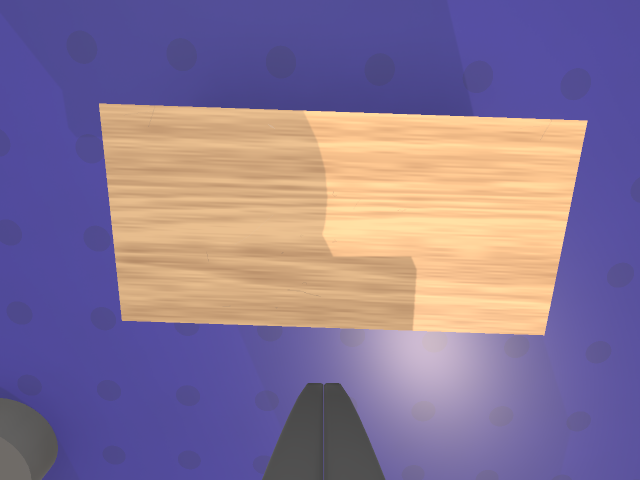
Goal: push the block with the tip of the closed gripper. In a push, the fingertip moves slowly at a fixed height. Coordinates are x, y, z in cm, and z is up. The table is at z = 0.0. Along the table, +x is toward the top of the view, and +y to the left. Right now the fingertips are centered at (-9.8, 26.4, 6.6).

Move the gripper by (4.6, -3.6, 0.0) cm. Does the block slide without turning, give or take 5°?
No.
